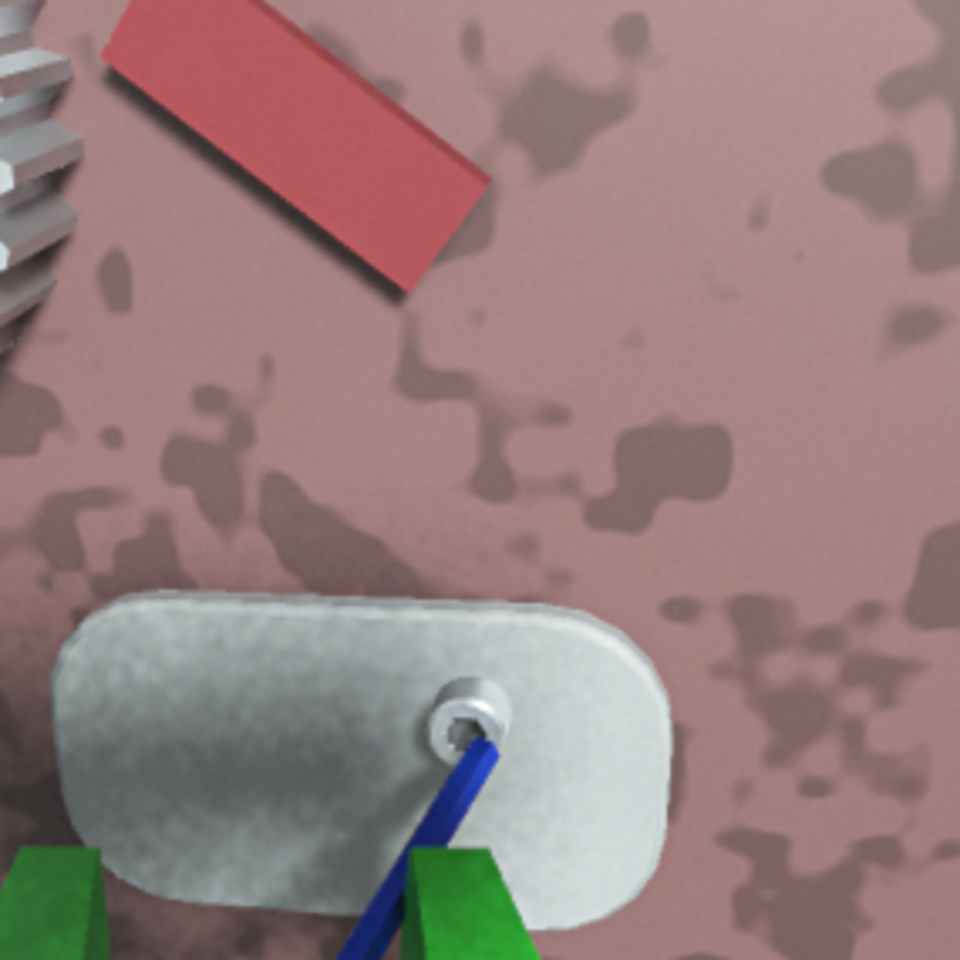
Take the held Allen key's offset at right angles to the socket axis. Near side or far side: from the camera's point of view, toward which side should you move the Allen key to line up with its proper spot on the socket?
Near side
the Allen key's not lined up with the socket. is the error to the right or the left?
to the right
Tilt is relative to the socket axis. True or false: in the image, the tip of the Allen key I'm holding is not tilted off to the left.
True
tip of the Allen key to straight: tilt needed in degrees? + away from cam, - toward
+6°
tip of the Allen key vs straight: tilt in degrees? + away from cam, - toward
-6°
